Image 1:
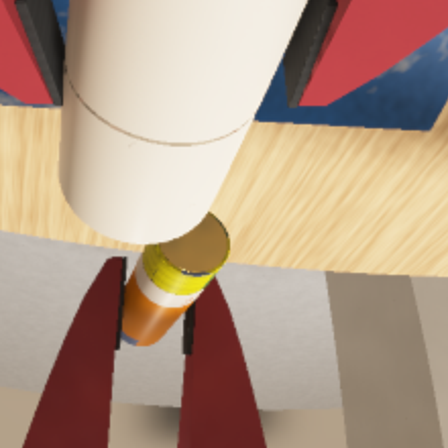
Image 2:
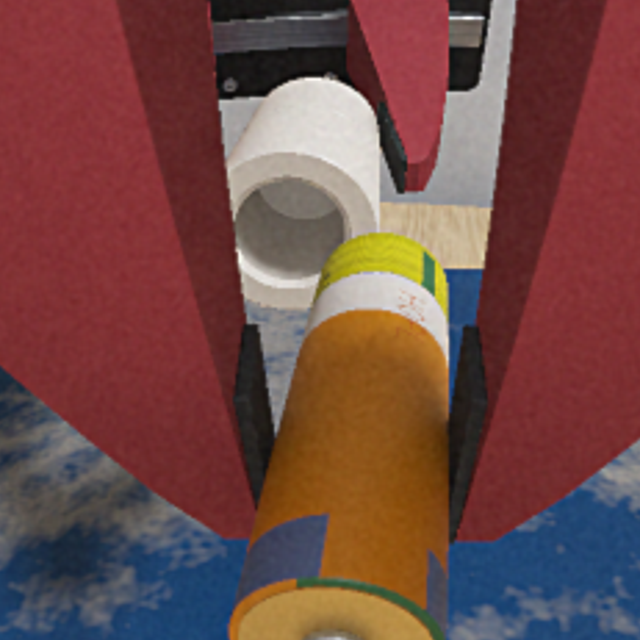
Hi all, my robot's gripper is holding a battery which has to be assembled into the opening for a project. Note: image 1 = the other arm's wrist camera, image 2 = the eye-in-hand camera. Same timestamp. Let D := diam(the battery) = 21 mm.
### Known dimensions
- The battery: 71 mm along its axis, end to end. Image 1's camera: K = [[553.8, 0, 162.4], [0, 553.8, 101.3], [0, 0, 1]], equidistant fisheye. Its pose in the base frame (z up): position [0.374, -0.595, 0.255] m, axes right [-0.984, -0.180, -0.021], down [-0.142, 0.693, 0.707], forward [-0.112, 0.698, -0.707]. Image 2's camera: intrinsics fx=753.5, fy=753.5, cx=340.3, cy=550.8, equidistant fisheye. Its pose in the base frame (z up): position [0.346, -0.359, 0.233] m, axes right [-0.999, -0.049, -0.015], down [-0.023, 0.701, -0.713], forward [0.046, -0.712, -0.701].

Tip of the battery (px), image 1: [193, 239]
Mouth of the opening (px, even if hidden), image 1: [137, 173]
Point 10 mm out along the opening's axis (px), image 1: [131, 196]
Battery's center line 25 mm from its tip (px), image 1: [169, 275]
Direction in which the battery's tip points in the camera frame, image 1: [0.23, -0.63, -0.74]
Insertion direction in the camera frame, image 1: [0.18, -0.65, -0.74]
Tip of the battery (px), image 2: [383, 289]
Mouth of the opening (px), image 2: [288, 234]
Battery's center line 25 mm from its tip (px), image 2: [371, 375]
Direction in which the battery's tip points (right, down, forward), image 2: [0.10, -0.74, 0.66]
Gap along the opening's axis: 25.3 mm
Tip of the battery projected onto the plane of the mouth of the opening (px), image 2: [383, 228]
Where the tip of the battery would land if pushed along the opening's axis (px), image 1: [218, 188]
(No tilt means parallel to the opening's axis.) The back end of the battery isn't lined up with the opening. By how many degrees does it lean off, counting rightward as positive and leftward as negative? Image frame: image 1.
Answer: -3°
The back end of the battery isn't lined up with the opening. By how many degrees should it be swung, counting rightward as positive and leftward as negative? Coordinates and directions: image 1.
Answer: +3°
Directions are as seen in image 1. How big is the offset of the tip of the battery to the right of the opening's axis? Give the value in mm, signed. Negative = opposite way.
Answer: +17.9
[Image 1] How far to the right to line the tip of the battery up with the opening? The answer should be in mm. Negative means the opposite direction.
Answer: -17.9
